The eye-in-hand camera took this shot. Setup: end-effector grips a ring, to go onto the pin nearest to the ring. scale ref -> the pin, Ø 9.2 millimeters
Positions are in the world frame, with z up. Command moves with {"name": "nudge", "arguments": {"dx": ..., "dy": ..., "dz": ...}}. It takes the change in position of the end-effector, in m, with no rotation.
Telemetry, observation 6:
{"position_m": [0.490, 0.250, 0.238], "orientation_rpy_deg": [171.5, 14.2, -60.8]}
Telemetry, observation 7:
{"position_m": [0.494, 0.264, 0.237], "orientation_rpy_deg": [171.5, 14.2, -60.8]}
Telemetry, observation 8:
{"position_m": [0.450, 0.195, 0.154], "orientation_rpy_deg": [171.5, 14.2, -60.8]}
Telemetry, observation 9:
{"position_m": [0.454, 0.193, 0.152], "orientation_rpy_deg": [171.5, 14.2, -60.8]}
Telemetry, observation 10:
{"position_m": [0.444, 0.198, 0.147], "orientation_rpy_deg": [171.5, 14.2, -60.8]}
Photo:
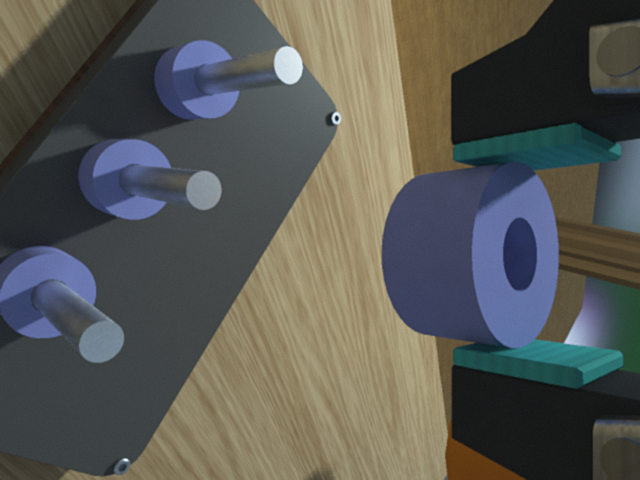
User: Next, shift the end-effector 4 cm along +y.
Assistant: {"name": "nudge", "arguments": {"dx": 0.000, "dy": 0.040, "dz": 0.000}}

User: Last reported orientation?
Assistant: [171.5, 14.2, -60.8]

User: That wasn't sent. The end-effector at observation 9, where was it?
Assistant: [0.454, 0.193, 0.152]
